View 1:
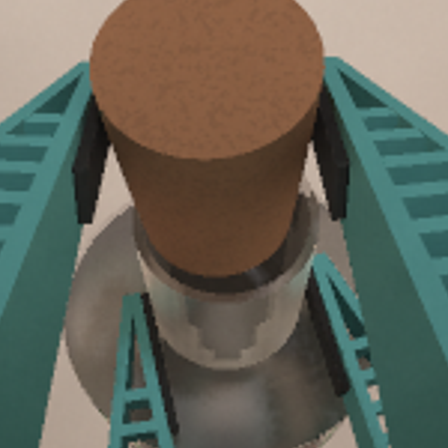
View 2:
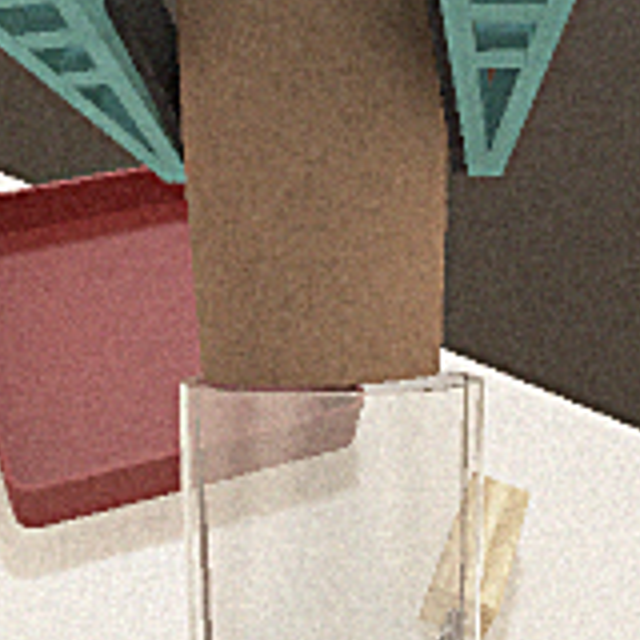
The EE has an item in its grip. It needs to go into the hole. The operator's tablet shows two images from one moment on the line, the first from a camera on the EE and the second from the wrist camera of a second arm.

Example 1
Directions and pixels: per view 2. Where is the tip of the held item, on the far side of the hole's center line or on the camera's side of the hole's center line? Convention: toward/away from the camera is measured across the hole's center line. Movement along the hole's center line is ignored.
far side
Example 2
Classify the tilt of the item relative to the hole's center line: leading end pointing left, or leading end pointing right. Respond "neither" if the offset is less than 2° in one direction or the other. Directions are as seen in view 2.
neither
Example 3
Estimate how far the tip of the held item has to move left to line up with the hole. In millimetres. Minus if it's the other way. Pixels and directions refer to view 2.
-1.1
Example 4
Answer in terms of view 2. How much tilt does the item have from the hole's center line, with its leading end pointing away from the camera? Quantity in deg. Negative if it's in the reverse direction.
0
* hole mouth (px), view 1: (226, 217)
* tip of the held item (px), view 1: (217, 209)
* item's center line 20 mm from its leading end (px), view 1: (213, 150)
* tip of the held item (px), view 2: (321, 373)
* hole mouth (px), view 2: (331, 378)
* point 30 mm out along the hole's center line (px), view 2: (329, 79)
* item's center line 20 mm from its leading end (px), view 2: (316, 175)
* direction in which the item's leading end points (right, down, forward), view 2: [0.03, 0.99, 0.10]
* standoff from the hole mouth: 0.4 mm
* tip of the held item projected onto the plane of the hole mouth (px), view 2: (321, 377)
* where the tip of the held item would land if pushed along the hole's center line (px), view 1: (217, 210)
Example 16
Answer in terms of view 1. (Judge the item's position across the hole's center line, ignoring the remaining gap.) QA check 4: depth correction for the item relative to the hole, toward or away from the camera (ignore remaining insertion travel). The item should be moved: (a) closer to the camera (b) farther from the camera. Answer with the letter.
a
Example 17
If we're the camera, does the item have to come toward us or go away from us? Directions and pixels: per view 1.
toward us
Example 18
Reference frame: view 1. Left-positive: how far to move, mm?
-1.4 mm
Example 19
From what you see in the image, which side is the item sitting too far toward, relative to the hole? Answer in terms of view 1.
The left
